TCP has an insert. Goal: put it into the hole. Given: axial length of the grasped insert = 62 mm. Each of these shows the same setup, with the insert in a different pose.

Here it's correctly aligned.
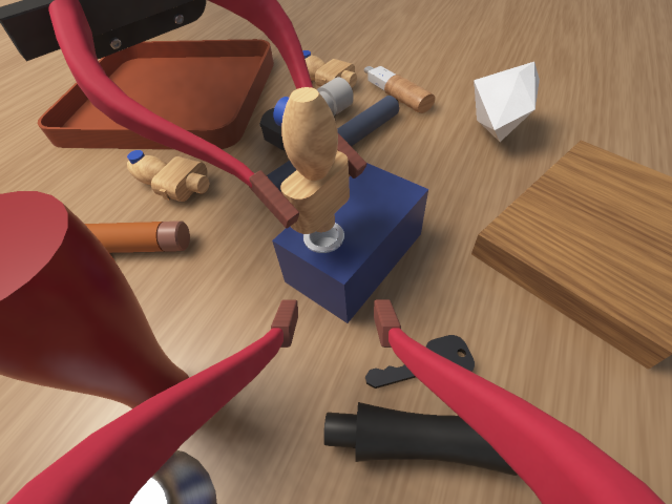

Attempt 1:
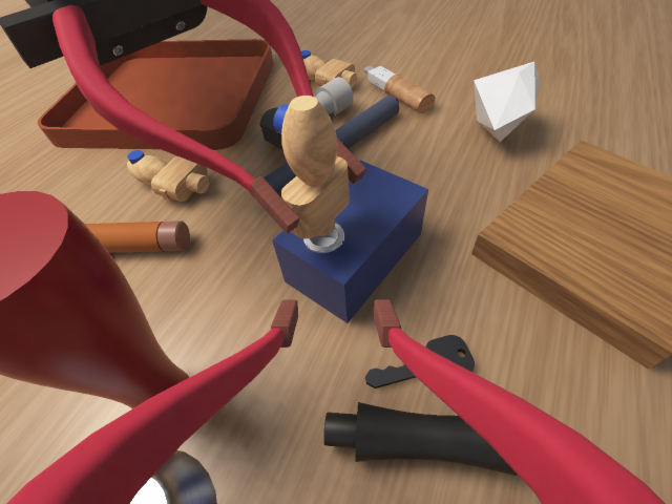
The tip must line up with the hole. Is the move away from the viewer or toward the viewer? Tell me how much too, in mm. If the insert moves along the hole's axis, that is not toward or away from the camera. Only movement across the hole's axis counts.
0.2 mm away
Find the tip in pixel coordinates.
(322, 226)

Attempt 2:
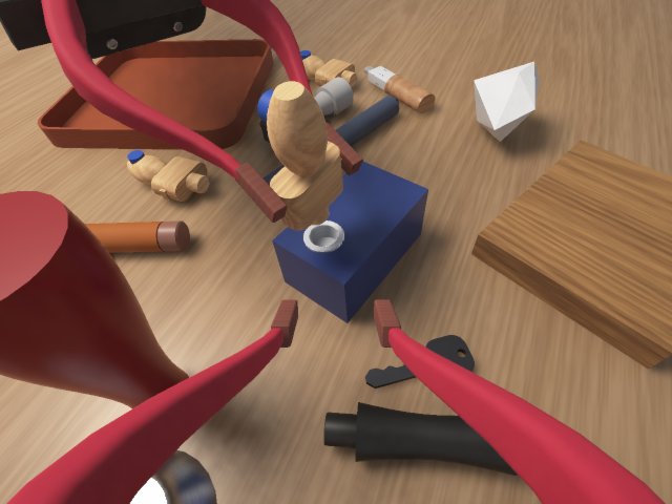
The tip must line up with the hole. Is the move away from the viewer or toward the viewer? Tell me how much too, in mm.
0.4 mm away
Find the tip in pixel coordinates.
(315, 214)

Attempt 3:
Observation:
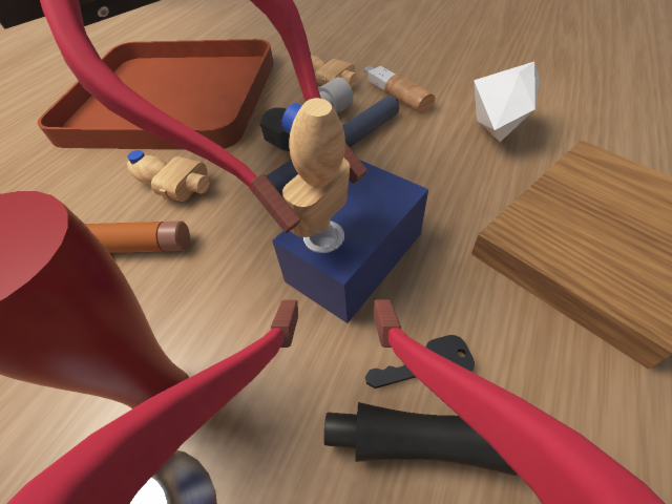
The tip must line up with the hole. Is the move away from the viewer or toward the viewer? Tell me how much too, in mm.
1.2 mm toward
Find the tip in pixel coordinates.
(317, 223)

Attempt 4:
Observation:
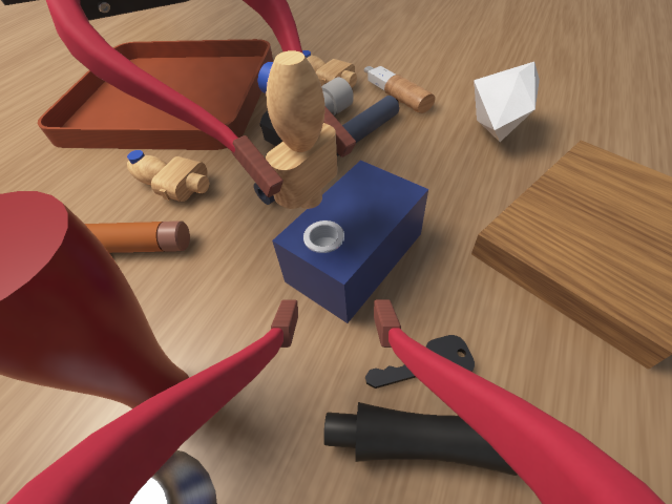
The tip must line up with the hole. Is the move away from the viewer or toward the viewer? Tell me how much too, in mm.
5.8 mm toward
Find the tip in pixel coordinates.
(308, 199)

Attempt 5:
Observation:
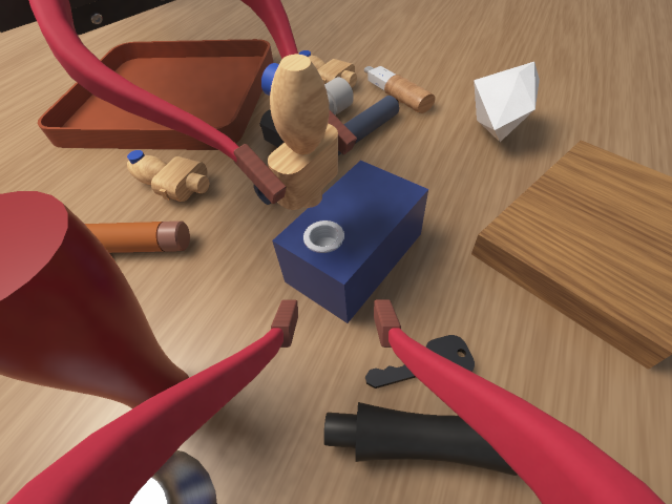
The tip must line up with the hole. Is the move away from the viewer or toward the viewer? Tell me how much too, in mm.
6.2 mm toward
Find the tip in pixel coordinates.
(308, 197)
